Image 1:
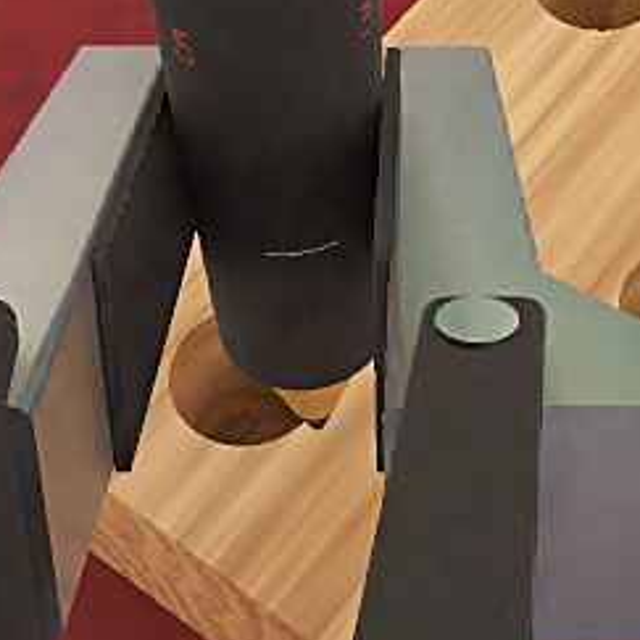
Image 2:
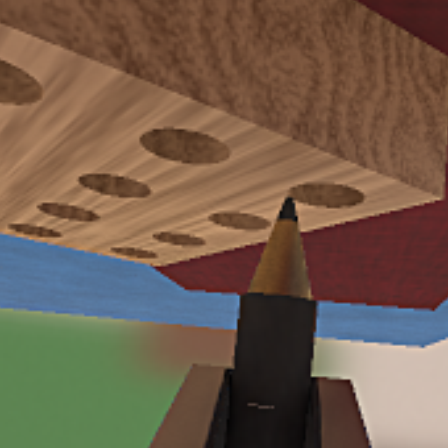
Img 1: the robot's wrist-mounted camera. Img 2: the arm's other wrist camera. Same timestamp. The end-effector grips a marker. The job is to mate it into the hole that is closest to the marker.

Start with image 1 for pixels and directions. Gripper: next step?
Move the marker 6.4 mm left and 9.4 mm to the far side. Then push it straight in.
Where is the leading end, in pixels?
[317, 423]
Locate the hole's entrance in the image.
[248, 373]
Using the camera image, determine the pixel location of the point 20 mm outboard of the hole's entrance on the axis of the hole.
[228, 279]
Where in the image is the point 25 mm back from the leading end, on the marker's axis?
[302, 296]
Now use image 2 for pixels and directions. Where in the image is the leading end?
[289, 197]
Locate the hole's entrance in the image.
[326, 195]
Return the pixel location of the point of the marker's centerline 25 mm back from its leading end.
[277, 313]
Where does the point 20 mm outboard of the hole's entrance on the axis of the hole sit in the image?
[318, 282]
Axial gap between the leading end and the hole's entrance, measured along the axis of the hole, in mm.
3.7 mm
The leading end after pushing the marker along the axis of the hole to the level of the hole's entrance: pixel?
[291, 180]
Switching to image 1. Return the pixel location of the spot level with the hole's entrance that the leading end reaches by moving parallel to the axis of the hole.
[319, 438]
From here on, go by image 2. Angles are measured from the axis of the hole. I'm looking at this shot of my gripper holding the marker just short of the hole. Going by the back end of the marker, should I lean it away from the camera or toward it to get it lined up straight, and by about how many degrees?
Toward the camera, 2°
